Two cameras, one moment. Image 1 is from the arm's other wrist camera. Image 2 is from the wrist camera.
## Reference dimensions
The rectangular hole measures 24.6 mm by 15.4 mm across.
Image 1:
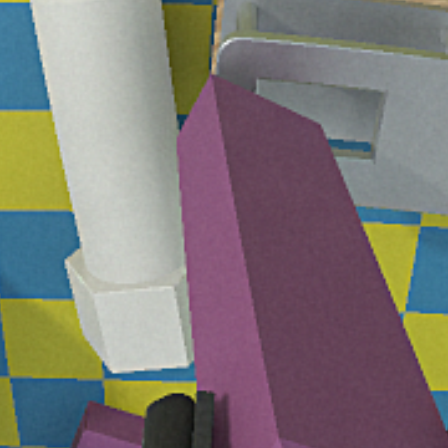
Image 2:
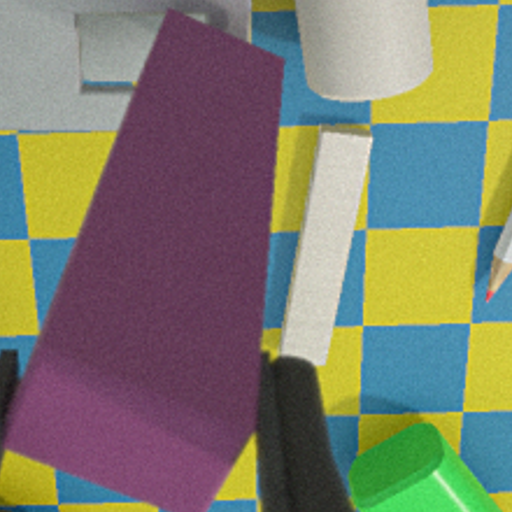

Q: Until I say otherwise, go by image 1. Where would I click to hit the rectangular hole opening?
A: (317, 121)
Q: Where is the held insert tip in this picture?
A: (248, 129)
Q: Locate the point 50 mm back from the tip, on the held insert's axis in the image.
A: (279, 254)
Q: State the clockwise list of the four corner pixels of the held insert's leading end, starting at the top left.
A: (212, 77), (314, 124), (282, 178), (181, 135)
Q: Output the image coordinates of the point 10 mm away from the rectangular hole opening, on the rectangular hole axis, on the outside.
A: (319, 143)
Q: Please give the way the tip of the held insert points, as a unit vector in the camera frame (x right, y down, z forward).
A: [-0.20, -0.63, 0.75]
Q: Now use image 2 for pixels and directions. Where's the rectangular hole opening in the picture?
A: (141, 54)
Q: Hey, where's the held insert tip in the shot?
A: (212, 64)
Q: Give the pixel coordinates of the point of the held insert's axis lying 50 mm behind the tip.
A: (182, 188)
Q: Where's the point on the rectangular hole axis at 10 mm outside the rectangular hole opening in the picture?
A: (139, 70)
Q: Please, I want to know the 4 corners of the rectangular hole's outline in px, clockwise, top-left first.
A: (77, 15), (205, 16), (204, 92), (80, 91)
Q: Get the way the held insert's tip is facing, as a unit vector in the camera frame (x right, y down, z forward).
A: [0.09, -0.48, 0.87]
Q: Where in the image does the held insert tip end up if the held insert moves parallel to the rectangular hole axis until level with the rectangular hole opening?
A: (211, 54)
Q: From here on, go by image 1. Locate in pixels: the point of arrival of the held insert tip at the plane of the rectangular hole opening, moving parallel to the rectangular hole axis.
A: (248, 115)
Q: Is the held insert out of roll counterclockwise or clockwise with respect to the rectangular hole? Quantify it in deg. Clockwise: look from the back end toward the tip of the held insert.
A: Clockwise, 23 degrees
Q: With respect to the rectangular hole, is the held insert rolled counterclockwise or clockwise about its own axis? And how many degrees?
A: Clockwise, 23 degrees
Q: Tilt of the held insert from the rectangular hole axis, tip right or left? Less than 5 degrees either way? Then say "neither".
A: Left
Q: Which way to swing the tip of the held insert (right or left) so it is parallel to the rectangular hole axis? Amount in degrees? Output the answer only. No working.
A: Right, 6 degrees
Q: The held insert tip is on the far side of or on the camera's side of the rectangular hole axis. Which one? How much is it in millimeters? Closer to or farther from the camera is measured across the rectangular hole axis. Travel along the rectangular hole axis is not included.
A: Camera's side, 2.0 mm
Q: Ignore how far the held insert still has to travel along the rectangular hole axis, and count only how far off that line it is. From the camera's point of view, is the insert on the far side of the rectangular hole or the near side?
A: The near side
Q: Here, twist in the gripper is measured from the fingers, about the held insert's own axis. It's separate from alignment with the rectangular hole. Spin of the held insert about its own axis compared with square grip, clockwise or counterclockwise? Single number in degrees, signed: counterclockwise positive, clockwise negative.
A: -23
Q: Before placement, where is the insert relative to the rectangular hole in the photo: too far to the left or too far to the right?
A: It's too far to the left.
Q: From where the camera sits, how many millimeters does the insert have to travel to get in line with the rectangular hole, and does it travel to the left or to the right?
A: 13.5 mm, to the right
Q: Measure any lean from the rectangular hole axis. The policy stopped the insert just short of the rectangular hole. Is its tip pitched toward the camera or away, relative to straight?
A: Its tip is pitched away from the camera.
